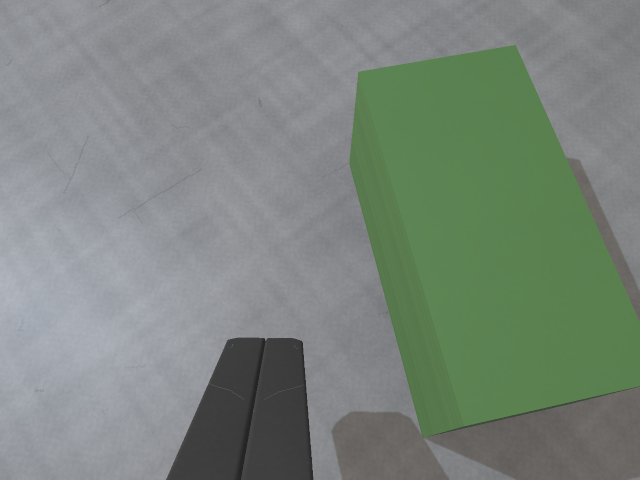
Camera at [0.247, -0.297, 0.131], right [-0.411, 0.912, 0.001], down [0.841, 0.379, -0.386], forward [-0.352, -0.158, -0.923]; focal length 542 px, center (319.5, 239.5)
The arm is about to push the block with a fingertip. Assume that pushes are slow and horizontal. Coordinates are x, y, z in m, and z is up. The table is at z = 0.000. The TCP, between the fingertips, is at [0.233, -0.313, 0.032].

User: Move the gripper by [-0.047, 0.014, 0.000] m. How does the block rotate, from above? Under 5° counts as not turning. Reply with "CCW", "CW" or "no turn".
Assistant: CW

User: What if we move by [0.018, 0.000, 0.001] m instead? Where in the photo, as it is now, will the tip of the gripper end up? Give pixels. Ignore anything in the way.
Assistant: [217, 448]
